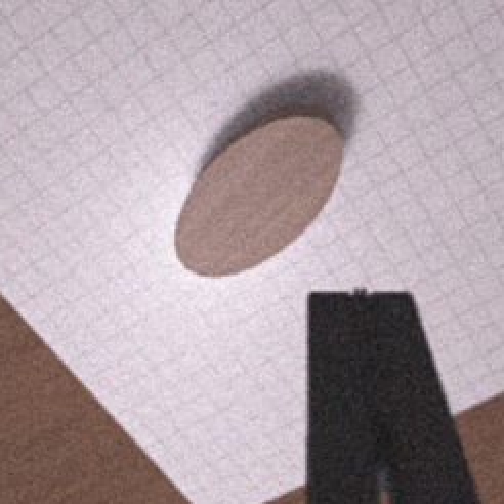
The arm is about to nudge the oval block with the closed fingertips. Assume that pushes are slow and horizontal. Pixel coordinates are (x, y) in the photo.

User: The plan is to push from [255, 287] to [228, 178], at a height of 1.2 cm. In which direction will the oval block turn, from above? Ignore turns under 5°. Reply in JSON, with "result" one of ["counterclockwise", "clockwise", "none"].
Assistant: {"result": "clockwise"}
